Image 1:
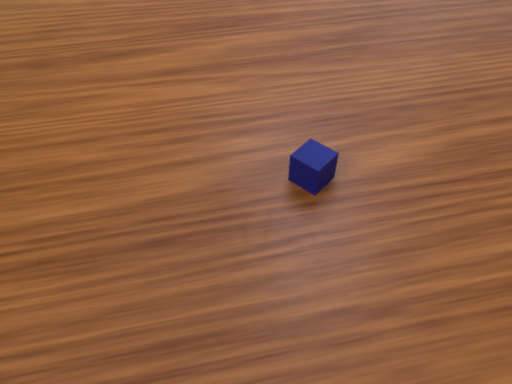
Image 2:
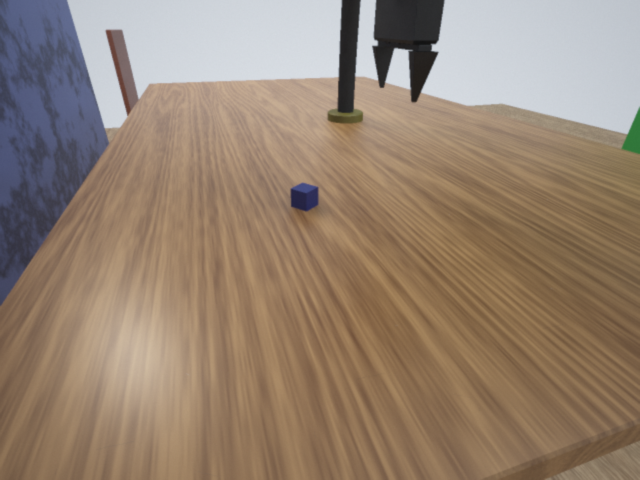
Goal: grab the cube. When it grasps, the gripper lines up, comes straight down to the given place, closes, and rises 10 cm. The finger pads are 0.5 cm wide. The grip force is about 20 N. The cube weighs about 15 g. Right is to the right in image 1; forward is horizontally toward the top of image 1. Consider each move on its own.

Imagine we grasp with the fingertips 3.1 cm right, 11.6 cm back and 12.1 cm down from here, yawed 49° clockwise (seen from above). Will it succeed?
Yes

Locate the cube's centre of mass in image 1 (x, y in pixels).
[312, 166]

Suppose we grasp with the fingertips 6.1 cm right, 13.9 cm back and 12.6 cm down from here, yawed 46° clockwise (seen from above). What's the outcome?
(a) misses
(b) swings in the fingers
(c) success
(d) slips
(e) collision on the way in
c

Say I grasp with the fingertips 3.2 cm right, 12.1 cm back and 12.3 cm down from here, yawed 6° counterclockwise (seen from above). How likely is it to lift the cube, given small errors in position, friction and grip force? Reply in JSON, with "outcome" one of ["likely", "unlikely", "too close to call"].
{"outcome": "likely"}

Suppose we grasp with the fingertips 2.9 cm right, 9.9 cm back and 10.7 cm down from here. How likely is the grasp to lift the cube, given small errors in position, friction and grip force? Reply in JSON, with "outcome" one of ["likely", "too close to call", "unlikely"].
{"outcome": "unlikely"}

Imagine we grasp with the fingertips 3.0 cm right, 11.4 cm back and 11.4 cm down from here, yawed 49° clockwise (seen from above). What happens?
It's held firmly, and lifts cleanly.

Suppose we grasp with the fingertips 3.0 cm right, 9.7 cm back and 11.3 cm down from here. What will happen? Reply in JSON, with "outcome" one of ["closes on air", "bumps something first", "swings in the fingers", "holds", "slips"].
{"outcome": "slips"}

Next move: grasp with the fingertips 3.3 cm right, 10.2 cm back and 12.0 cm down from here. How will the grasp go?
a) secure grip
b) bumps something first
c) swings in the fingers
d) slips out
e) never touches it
d

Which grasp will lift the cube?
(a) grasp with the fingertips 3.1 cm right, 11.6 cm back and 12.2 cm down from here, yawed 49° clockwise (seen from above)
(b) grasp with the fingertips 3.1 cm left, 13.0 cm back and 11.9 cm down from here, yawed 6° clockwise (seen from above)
(a)

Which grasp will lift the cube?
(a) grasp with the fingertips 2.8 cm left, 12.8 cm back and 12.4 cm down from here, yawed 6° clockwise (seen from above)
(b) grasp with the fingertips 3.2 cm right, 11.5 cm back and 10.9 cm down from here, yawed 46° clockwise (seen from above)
(b)
